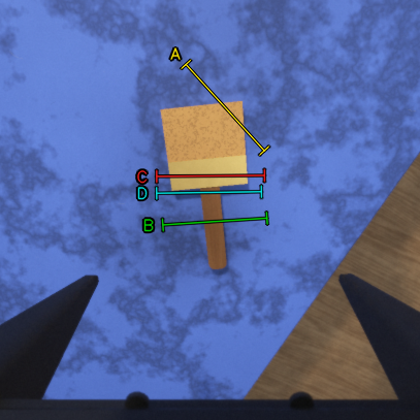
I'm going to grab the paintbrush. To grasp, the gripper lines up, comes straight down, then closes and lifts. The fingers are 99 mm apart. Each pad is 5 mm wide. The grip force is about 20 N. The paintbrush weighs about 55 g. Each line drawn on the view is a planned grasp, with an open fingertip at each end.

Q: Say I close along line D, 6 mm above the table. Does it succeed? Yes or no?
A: Yes
